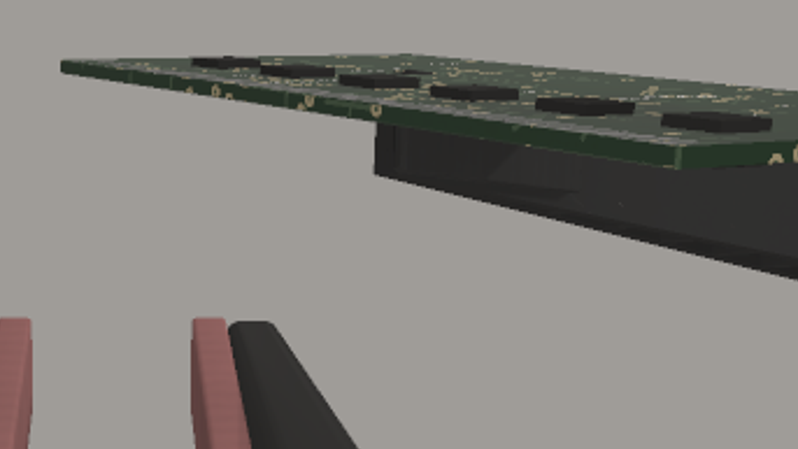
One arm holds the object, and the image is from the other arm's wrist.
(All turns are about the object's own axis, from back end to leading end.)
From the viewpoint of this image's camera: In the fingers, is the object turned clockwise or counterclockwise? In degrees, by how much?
12° clockwise
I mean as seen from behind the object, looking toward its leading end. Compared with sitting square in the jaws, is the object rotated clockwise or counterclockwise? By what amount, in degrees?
12° counterclockwise
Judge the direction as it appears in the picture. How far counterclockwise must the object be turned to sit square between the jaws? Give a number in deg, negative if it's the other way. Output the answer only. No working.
12
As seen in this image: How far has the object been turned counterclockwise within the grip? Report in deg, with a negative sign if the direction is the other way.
-12
